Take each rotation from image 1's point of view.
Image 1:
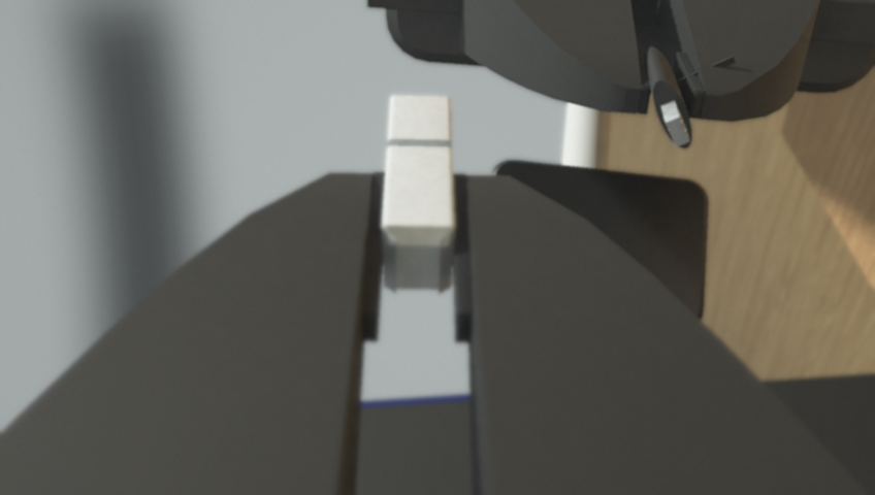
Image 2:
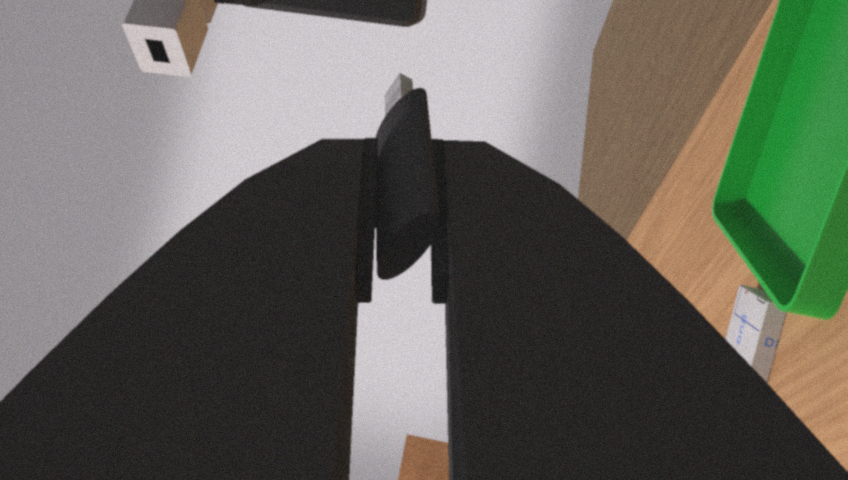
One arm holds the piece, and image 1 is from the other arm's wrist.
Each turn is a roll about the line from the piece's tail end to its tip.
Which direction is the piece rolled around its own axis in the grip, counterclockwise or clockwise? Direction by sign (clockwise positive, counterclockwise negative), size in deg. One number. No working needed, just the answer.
-31
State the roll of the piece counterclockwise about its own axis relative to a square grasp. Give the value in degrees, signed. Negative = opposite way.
31
